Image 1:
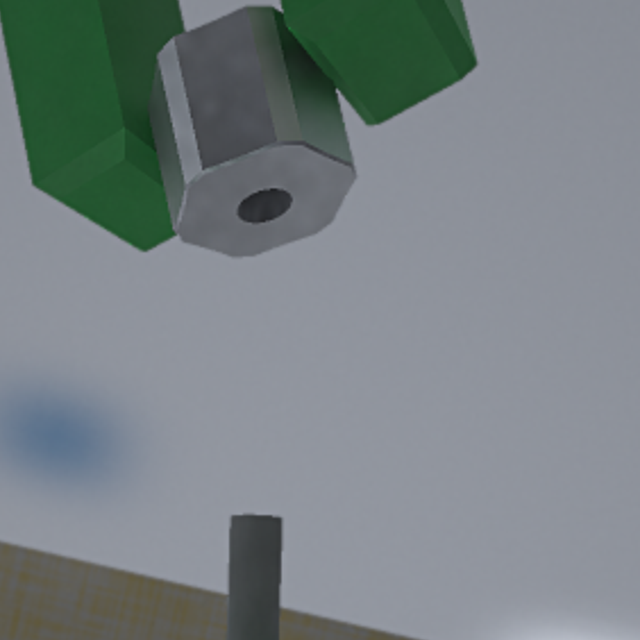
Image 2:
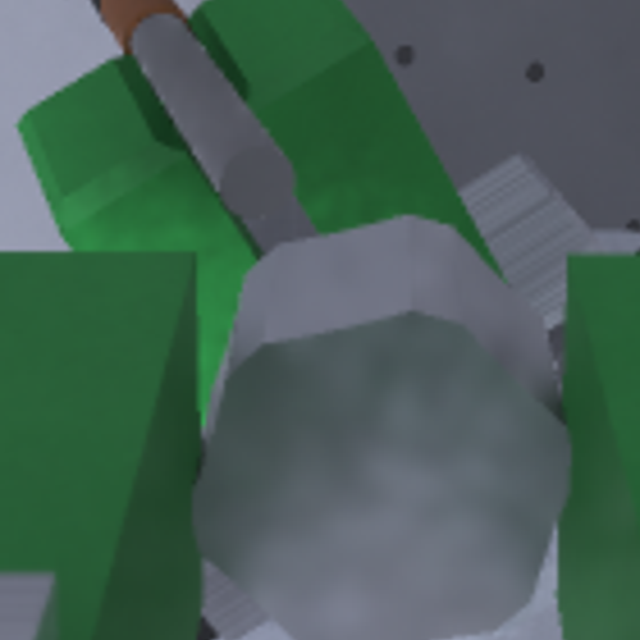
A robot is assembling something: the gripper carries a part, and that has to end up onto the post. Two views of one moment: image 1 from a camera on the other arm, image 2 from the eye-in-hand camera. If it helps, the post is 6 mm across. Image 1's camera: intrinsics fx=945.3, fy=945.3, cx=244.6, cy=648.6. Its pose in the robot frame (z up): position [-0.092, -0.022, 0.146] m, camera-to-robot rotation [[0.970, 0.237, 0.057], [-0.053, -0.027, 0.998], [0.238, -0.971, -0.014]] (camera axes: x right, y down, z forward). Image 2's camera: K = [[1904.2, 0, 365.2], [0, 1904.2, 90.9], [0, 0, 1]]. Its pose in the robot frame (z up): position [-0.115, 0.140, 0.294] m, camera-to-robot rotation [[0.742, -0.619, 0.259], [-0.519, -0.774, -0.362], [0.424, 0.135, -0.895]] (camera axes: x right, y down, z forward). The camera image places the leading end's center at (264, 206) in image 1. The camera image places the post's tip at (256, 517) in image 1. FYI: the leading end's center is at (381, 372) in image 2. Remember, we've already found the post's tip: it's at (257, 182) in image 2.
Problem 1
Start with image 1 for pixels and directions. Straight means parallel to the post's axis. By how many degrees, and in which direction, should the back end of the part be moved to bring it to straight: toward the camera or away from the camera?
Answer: 8°, toward the camera

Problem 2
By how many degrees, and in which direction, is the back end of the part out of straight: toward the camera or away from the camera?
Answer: 8°, away from the camera

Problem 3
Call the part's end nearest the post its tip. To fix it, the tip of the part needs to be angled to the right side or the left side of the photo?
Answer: It needs to be angled to the left side.

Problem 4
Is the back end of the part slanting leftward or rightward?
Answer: It slants leftward.

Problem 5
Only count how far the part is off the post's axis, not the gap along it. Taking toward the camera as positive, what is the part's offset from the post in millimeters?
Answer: 1.2 mm
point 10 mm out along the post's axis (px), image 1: (259, 428)
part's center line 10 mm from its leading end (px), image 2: (381, 446)
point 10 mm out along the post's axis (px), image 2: (286, 225)
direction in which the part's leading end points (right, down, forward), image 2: [0.01, -0.27, 0.96]
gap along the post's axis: 34.2 mm
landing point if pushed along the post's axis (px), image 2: (261, 196)
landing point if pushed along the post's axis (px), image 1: (254, 516)
